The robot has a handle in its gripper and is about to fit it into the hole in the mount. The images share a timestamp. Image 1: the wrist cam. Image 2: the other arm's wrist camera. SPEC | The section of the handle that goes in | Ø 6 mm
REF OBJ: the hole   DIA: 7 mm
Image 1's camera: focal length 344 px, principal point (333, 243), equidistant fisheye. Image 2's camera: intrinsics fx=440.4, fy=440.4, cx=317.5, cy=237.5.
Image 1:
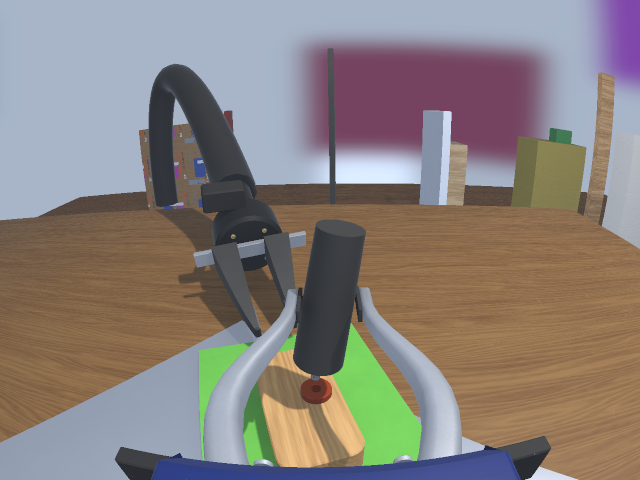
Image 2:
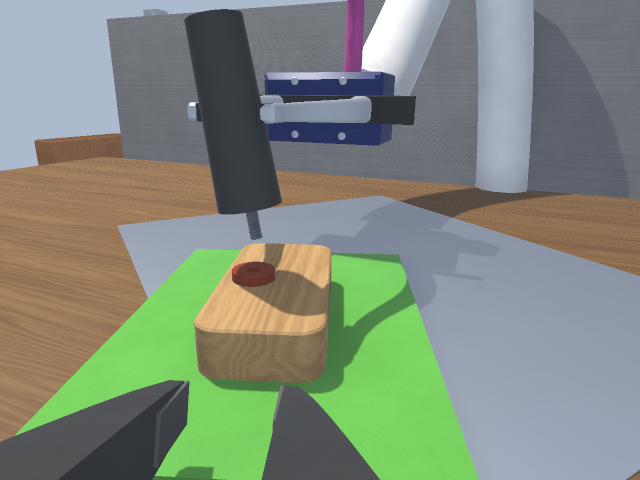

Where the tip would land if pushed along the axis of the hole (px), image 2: (257, 265)
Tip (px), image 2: (256, 238)
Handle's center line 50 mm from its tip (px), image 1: (326, 311)
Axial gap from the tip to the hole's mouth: 14.1 mm

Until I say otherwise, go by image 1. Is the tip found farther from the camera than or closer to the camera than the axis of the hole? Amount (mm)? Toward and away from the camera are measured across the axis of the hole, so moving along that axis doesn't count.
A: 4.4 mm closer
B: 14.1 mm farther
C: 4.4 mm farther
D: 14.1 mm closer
A

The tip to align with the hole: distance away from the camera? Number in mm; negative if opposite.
4.4
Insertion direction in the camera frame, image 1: [0.01, 0.93, 0.37]
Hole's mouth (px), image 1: (316, 387)
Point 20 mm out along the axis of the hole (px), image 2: (252, 228)
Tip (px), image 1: (315, 377)

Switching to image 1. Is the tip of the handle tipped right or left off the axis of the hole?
Left
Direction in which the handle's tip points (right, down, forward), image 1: [-0.15, 0.92, 0.35]

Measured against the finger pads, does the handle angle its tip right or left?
Left
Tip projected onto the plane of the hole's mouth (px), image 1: (316, 392)
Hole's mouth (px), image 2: (253, 268)
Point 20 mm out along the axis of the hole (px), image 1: (314, 365)

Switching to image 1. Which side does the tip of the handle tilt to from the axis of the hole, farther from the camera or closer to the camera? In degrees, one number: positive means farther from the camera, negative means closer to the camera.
0

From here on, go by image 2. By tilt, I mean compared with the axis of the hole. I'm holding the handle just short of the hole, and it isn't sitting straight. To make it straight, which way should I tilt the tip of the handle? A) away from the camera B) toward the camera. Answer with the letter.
A

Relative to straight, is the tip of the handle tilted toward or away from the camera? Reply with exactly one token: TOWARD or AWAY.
TOWARD

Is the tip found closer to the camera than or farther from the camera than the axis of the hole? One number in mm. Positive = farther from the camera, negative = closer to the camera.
4.0

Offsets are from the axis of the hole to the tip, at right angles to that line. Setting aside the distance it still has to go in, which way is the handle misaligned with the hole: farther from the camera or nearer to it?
Farther
